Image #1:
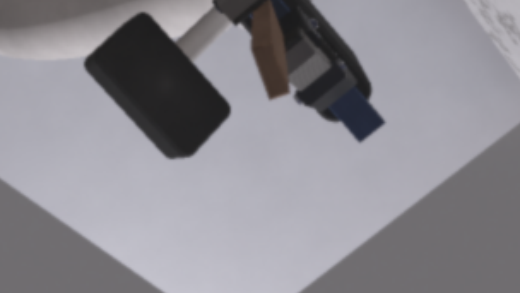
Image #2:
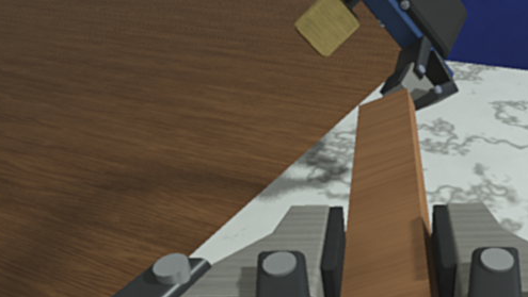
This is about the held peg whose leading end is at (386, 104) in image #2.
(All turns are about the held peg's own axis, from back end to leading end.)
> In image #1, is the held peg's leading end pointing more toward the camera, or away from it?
toward

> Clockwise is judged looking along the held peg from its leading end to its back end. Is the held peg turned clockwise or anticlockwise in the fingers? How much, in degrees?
clockwise, 20.7 degrees

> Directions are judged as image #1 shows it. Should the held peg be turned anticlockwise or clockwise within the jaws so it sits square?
anticlockwise

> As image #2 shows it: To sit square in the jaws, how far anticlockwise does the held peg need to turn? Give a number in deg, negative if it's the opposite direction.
-20.7

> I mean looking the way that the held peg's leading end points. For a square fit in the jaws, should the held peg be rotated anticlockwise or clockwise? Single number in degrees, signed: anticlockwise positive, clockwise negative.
-20.7
